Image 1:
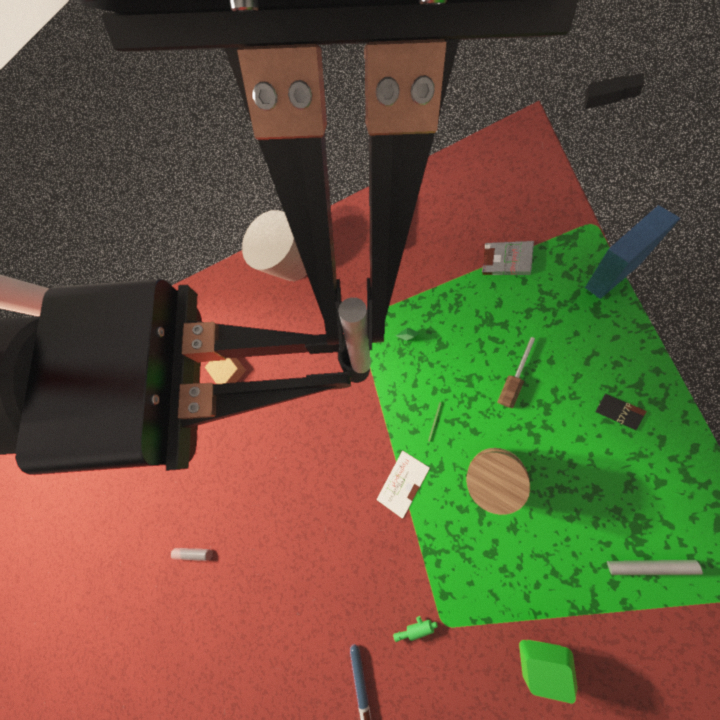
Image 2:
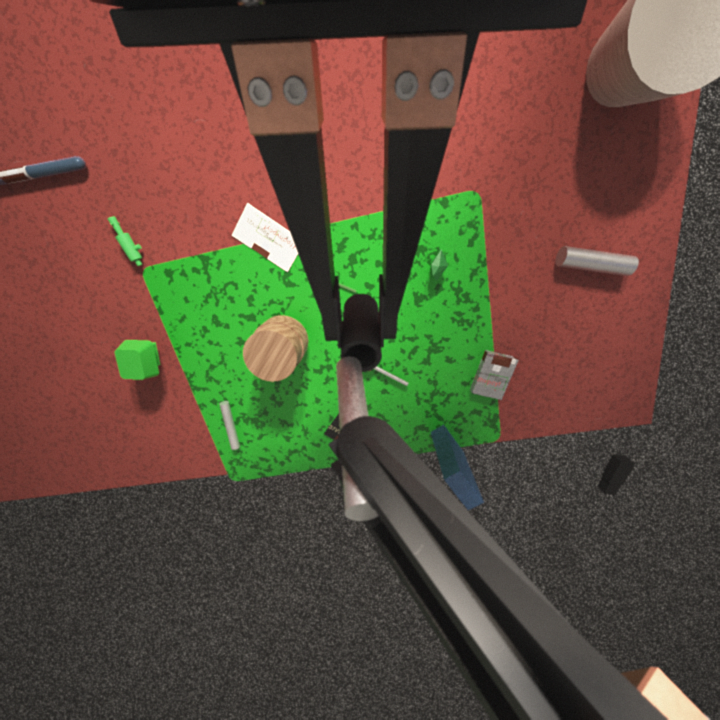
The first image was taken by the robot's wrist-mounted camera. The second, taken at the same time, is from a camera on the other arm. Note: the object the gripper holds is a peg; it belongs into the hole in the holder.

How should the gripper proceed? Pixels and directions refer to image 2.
Tilt the peg's rear end 5 degrees left, pivoting on its tip. Move the peg 4.8 mm right and 4.2 mm closer to the camera. Then push it straight in.
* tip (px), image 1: (361, 363)
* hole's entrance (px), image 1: (352, 355)
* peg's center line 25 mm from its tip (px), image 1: (358, 345)
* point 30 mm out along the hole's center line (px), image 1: (348, 337)
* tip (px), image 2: (348, 366)
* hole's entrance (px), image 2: (361, 357)
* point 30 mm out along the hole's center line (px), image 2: (361, 417)
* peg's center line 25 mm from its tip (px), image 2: (353, 415)
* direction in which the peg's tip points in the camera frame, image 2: [-0.09, -0.65, 0.76]
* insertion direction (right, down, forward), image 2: [0.00, -0.65, 0.76]
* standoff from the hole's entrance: 0.6 mm
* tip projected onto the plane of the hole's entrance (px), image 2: (348, 365)
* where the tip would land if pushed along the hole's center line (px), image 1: (361, 364)
